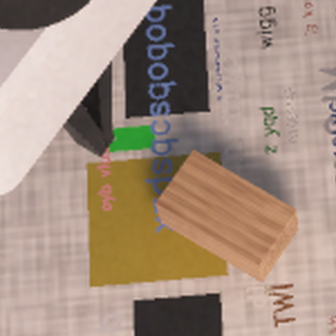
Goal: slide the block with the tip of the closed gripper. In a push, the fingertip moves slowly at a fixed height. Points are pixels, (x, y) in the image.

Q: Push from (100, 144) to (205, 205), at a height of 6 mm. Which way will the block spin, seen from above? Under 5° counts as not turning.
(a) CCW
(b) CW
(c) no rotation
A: c
